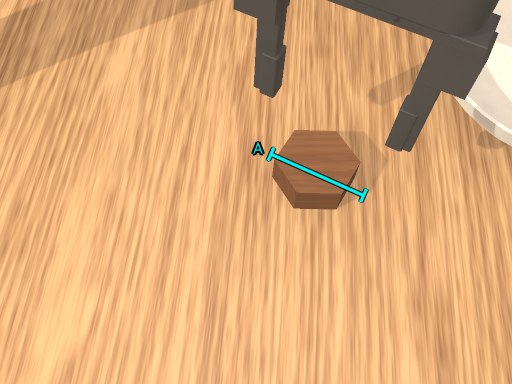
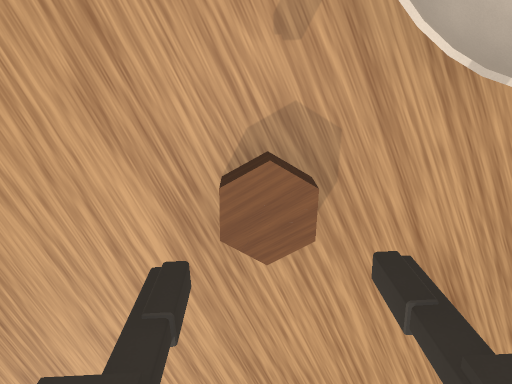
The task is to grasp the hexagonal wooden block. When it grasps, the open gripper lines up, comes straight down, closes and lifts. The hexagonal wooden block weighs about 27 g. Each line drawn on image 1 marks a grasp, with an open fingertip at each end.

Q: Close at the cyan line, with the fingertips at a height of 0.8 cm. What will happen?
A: It's held firmly, and lifts cleanly.

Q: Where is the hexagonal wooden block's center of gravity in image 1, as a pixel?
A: [315, 169]
